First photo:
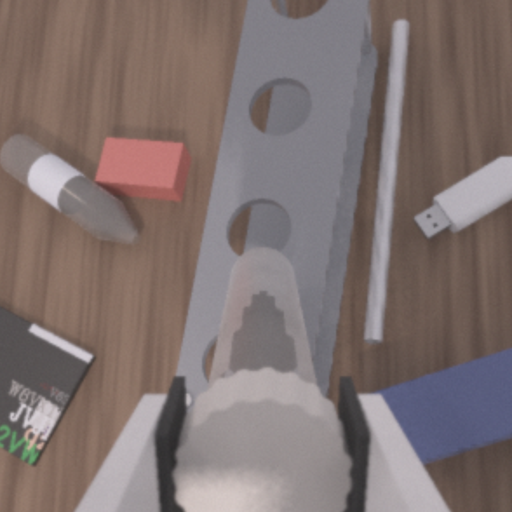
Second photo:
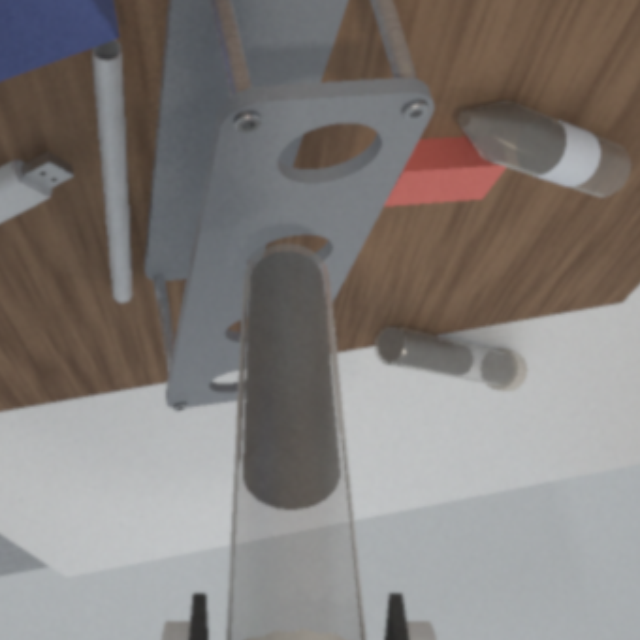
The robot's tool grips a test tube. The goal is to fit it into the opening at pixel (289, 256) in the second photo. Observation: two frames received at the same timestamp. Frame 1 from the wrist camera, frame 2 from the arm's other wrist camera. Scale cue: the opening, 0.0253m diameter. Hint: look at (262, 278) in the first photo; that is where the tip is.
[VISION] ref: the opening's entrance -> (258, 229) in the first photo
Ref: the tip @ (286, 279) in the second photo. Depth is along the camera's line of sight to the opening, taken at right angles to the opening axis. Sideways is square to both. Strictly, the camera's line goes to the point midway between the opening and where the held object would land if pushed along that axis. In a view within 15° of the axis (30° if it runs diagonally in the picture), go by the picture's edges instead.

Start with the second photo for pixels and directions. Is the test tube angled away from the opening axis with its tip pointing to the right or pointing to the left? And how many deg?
right, 5°
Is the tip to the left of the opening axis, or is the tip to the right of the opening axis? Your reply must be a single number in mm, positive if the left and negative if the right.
+2.3
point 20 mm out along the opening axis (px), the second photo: (304, 319)
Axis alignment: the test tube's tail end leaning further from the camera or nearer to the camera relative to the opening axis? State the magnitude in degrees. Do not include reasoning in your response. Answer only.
nearer, 36°
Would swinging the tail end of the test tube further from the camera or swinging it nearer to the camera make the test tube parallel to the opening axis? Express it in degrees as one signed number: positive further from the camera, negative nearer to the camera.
+36
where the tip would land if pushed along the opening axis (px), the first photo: (272, 297)
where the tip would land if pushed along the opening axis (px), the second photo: (271, 213)
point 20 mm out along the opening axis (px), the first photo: (247, 204)
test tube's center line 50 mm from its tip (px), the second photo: (289, 403)
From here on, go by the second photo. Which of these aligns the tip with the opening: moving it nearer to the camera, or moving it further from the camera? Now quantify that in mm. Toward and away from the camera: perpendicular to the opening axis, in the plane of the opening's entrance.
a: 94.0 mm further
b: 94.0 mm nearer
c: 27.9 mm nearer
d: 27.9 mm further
d
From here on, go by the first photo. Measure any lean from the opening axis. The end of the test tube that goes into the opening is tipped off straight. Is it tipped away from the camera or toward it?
away
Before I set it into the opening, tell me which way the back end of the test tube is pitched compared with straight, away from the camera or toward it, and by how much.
Toward the camera by 36°
